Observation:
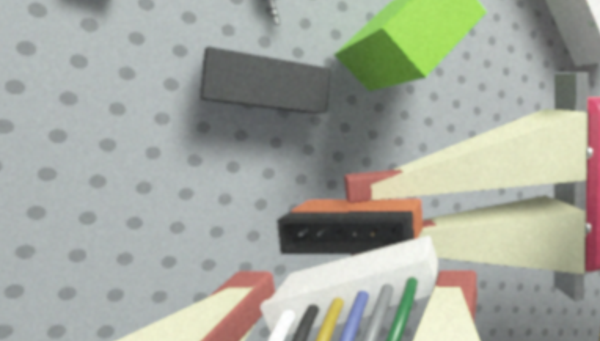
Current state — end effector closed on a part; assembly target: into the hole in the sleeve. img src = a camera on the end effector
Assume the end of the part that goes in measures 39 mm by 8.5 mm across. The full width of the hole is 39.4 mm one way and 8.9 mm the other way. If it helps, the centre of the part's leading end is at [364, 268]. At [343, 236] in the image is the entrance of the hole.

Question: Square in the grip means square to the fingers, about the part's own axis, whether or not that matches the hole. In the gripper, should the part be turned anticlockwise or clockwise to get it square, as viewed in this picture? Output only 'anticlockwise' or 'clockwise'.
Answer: clockwise
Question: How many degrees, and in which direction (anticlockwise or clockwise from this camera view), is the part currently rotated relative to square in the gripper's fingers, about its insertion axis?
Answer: 13°, anticlockwise
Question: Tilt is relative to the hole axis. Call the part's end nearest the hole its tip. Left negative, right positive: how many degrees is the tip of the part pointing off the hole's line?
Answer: -6°
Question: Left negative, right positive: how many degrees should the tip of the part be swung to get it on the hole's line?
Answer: 6°
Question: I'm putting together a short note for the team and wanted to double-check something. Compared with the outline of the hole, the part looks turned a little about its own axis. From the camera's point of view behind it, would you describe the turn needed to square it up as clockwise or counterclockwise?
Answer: Clockwise
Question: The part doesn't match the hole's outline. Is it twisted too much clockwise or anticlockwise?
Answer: anticlockwise
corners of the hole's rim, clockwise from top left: [282, 223], [403, 222], [404, 248], [285, 249]
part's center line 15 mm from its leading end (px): [352, 295]
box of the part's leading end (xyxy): [288, 235, 438, 301]
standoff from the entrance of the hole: 24.5 mm
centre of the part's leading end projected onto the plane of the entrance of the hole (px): [388, 237]
